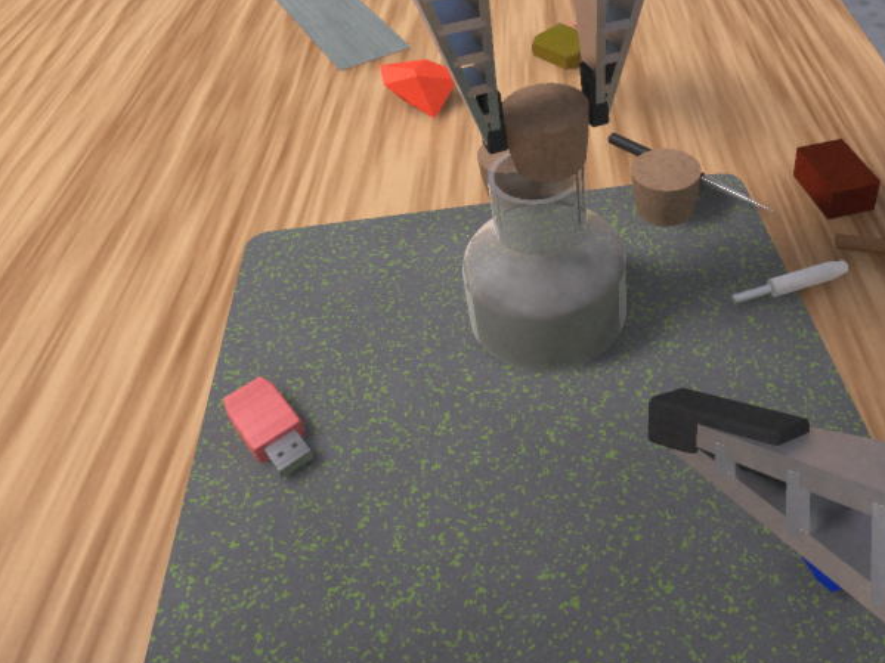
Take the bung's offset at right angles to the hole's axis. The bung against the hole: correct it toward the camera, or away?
toward the camera

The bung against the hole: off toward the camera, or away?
away

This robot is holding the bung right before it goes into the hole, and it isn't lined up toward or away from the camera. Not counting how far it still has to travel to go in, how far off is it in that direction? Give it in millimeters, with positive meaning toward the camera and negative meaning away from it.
-4.7 mm

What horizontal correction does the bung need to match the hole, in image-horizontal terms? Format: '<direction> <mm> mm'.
left 5.6 mm

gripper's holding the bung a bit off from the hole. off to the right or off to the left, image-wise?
to the right

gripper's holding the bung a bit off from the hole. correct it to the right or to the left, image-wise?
to the left

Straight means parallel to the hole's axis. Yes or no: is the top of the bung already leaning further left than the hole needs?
yes
